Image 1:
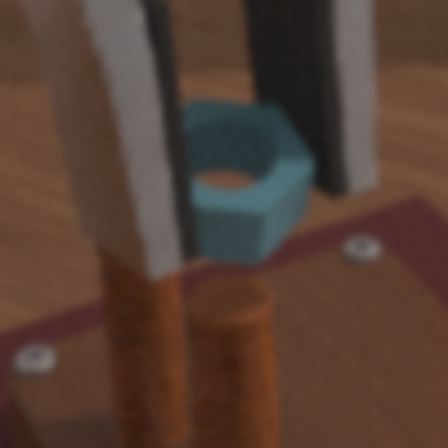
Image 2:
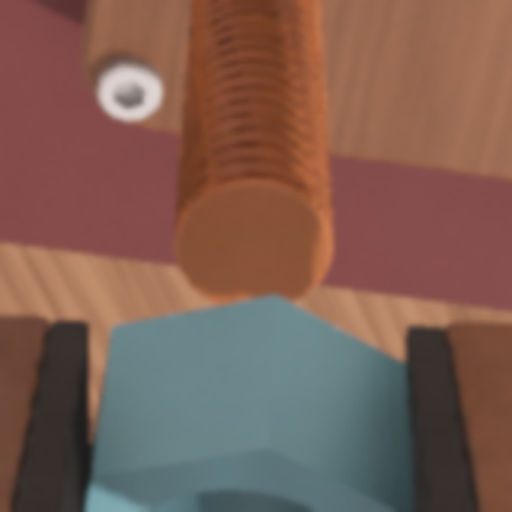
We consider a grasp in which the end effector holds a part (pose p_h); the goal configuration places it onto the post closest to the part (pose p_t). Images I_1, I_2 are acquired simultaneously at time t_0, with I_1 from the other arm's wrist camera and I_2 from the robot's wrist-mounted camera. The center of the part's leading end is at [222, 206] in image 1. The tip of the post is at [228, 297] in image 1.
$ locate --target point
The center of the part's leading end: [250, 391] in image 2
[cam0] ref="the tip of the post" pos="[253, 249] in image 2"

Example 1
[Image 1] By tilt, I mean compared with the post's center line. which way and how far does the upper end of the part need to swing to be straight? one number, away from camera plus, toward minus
+16°
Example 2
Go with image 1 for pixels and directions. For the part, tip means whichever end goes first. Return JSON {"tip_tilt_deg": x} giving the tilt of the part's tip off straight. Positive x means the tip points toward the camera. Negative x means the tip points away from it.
{"tip_tilt_deg": -16}
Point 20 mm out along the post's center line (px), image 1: [221, 171]
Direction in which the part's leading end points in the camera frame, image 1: [-0.21, 0.76, 0.62]
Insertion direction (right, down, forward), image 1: [-0.04, 0.91, 0.42]
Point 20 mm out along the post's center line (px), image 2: [251, 455]
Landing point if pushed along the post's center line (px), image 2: [251, 248]
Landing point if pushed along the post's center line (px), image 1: [227, 297]
